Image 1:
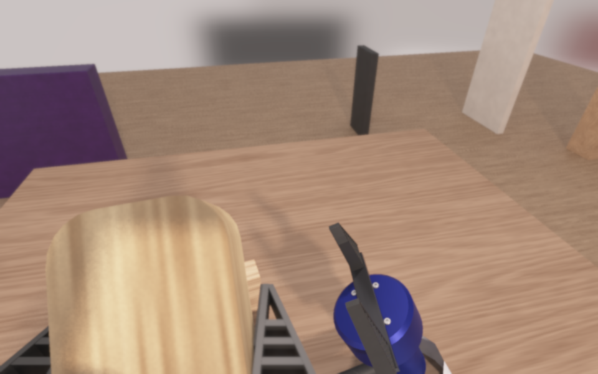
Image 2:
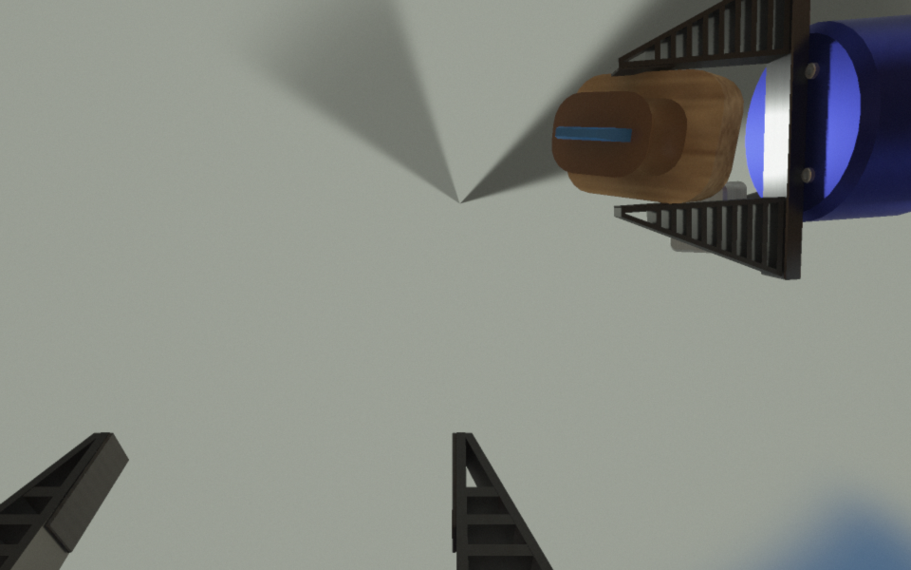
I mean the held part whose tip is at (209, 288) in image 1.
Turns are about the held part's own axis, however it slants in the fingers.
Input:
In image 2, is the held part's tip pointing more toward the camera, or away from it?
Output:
Toward

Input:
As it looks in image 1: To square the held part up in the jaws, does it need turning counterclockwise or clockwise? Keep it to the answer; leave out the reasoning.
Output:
Clockwise
